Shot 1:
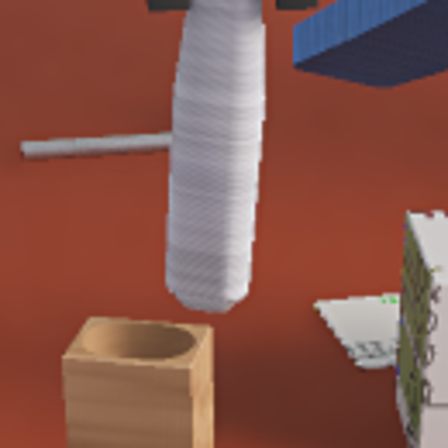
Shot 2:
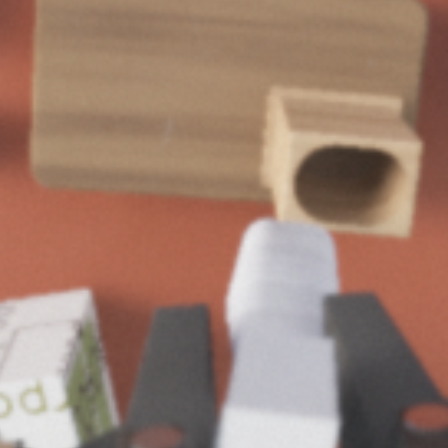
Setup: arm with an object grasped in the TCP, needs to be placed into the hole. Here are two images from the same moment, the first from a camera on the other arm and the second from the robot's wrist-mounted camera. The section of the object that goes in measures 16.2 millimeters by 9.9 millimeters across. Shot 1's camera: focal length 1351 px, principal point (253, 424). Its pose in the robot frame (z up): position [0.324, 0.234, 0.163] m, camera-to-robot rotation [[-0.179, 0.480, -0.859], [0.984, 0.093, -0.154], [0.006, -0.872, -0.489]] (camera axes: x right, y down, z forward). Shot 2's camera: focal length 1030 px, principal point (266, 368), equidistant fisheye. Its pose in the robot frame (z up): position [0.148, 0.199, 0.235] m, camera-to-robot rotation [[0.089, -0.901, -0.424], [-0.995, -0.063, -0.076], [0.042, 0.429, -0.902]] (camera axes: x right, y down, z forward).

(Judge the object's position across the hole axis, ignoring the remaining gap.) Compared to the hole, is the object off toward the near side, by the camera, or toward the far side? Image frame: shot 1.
Toward the far side, 8 mm.
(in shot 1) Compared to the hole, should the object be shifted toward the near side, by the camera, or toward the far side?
Toward the near side, 8 mm.
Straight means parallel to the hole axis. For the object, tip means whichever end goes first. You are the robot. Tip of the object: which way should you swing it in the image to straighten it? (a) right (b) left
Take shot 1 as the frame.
a
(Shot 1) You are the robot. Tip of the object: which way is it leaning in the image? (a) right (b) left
b
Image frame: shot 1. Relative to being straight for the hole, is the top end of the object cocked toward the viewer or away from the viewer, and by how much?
Toward the viewer, 6°
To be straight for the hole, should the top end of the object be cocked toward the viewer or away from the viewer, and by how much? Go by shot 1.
Away from the viewer, 6°
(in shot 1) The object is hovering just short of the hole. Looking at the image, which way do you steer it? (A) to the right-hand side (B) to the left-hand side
B
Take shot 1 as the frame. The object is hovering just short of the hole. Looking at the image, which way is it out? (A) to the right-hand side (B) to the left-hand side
A
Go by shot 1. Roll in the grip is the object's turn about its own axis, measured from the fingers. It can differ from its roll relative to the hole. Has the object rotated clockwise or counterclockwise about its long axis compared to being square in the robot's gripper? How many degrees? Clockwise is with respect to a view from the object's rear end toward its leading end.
clockwise, 10°
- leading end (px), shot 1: (205, 303)
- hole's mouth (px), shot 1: (138, 340)
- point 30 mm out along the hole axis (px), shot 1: (132, 189)
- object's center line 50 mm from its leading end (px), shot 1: (221, 52)
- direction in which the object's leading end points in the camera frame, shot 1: [-0.08, 0.82, 0.57]
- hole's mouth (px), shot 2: (351, 185)
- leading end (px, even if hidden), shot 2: (289, 243)
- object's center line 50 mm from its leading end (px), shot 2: (282, 325)
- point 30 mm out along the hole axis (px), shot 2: (373, 236)
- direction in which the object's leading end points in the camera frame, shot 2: [0.04, -0.34, 0.94]
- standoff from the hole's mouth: 4 mm
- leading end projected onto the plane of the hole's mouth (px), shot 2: (288, 236)
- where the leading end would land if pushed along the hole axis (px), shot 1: (205, 321)
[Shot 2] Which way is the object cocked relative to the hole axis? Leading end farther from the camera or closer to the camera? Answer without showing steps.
farther
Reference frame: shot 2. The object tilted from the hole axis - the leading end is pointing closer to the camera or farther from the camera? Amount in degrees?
farther, 7°
